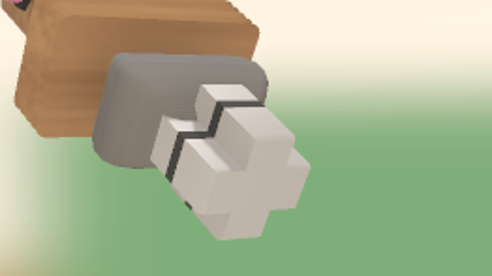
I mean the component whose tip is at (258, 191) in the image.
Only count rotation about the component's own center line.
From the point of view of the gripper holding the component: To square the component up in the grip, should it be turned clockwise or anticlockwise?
anticlockwise

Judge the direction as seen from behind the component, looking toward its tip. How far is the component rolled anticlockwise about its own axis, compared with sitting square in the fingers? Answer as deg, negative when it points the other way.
-21

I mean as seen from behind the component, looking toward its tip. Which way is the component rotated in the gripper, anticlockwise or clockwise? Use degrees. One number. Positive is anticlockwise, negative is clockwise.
-21

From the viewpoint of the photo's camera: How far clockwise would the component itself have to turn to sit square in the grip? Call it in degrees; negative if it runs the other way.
21
